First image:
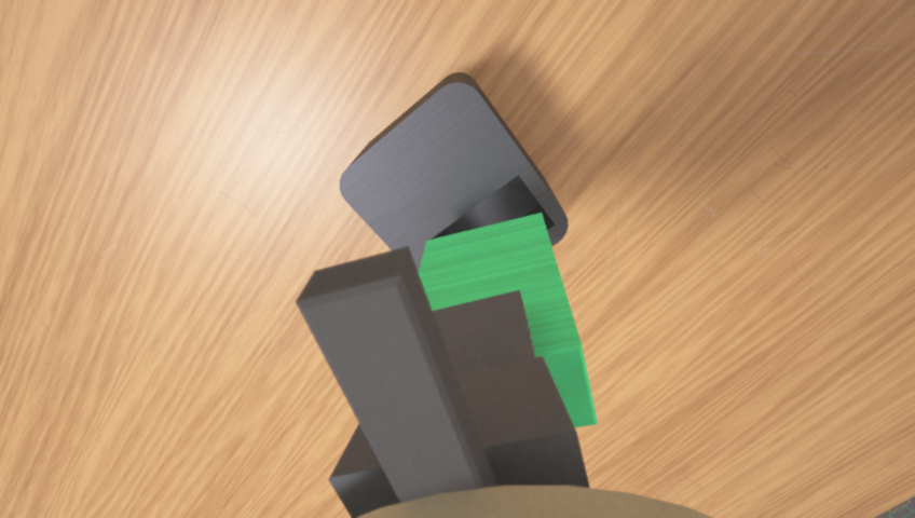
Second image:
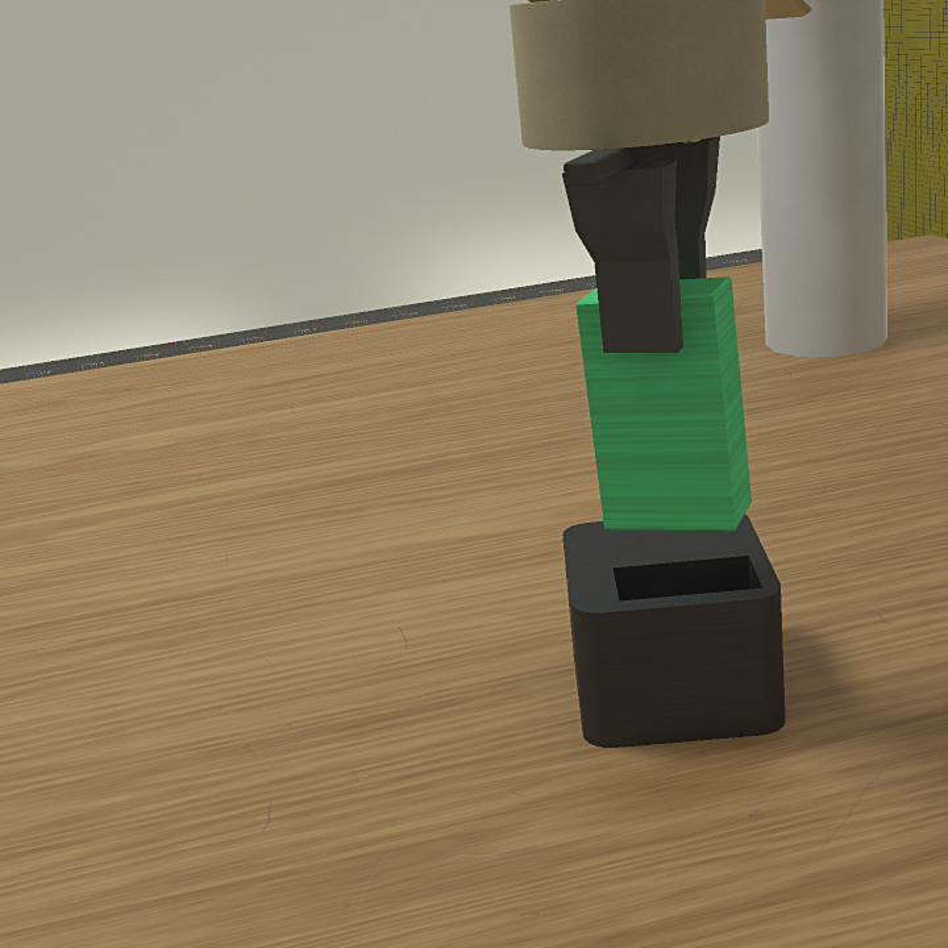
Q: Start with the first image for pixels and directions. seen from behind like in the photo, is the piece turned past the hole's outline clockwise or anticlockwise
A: clockwise
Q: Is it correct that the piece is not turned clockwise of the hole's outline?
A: No
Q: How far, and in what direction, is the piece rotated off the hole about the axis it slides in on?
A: 22.0 degrees clockwise
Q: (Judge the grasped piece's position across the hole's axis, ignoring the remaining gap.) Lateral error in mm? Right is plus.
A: -1.3 mm
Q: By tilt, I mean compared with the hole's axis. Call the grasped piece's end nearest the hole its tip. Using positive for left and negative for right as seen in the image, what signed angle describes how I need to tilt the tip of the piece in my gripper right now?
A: 2.5°
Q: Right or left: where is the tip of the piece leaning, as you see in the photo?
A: right
